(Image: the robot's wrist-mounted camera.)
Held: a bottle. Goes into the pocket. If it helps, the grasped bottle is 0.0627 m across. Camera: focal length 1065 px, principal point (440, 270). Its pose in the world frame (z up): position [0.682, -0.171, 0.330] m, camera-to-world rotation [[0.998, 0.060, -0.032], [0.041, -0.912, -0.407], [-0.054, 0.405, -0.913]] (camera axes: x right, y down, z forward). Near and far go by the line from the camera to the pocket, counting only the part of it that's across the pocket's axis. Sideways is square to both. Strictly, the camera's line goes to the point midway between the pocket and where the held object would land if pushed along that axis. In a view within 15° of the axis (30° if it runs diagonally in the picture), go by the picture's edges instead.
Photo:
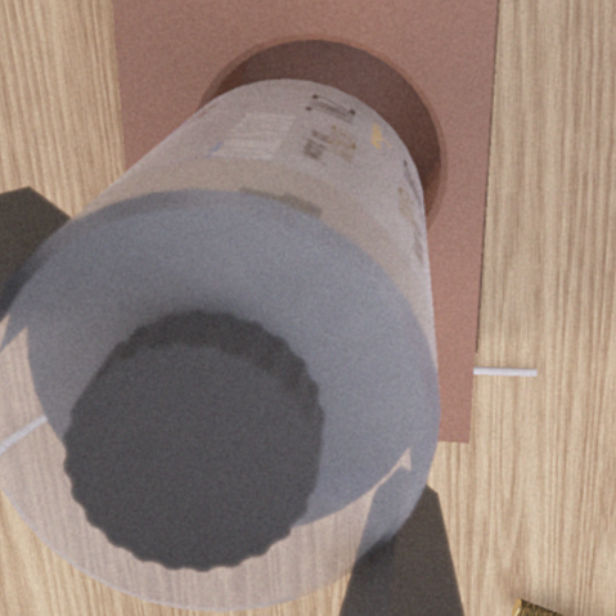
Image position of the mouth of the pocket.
(318, 164)
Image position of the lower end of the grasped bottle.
(291, 211)
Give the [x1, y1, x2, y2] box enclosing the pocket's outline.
[197, 41, 439, 275]
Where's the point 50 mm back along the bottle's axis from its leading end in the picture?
(265, 275)
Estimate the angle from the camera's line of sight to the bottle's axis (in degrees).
15 deg
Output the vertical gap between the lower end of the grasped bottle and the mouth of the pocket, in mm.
29 mm
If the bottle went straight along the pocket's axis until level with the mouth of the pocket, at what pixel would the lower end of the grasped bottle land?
(311, 171)
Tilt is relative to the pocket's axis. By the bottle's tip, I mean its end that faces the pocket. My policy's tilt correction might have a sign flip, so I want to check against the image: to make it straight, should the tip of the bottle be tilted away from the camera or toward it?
The tip should be tilted toward the camera.
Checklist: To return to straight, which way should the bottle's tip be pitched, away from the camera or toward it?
The tip should be pitched 8° toward the camera.
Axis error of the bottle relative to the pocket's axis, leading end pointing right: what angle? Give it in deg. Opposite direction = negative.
-1
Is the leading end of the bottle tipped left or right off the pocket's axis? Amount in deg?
Left, 1 deg
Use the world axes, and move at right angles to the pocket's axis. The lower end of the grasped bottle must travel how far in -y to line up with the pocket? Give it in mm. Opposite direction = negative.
-2
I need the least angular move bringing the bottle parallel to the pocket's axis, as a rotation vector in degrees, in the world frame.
[7, -5, 0]
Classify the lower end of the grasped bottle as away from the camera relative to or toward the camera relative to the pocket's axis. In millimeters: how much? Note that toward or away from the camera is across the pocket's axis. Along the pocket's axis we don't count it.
Away, 3 mm
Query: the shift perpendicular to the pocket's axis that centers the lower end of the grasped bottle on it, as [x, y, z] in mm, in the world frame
[1.7, 2.2, 0.0]
